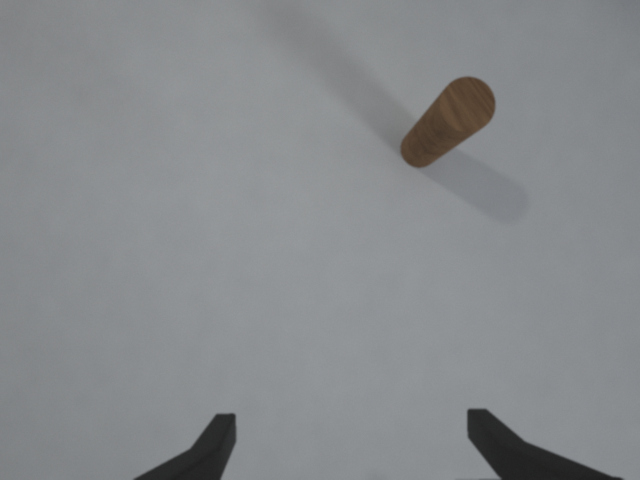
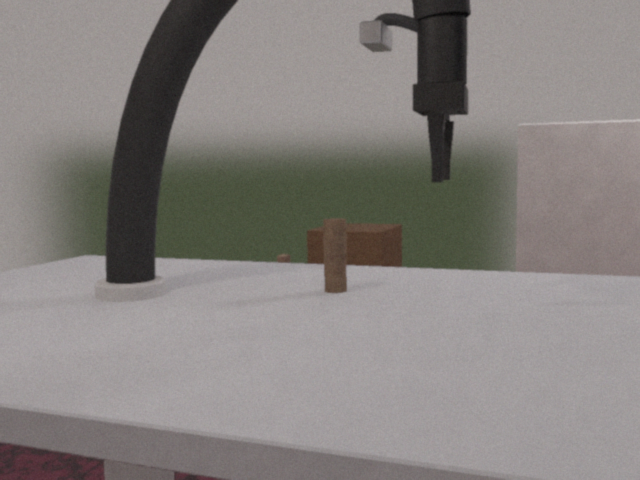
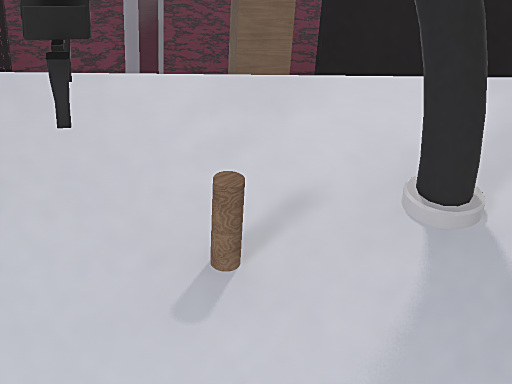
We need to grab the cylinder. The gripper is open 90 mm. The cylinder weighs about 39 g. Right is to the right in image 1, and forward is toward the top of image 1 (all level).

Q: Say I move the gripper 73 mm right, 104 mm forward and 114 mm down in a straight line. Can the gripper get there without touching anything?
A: Yes.
